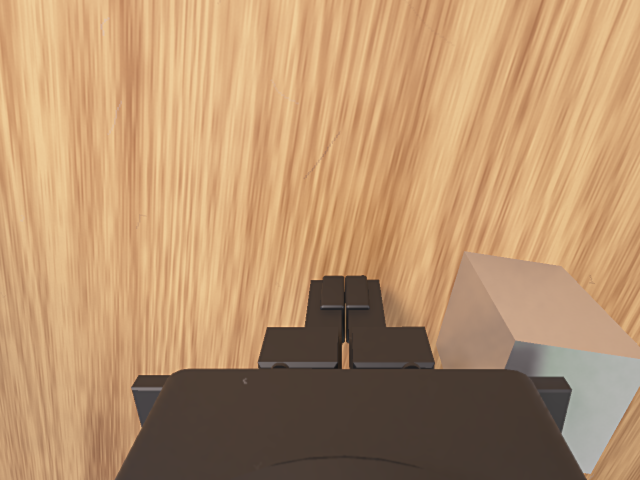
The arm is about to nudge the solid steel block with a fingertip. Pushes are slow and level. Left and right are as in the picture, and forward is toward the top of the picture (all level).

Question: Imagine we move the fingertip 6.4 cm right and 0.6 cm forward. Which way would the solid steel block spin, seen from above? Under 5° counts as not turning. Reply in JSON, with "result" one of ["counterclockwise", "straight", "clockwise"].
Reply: {"result": "clockwise"}
